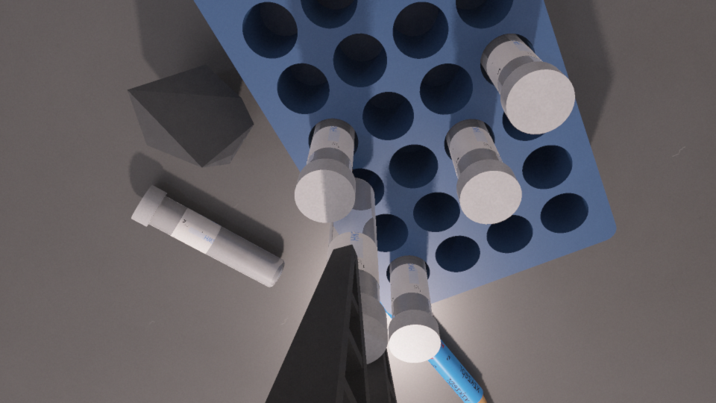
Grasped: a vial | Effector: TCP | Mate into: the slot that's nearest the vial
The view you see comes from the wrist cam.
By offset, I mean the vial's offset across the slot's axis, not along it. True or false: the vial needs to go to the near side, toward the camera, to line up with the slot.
False
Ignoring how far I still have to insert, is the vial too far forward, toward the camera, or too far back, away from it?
It's too far forward.
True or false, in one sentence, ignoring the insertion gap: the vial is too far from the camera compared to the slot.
False, it is not too far from the camera.
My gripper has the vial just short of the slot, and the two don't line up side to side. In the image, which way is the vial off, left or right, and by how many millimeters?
Left, 2.5 mm
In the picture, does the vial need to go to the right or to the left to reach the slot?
It needs to go to the right.
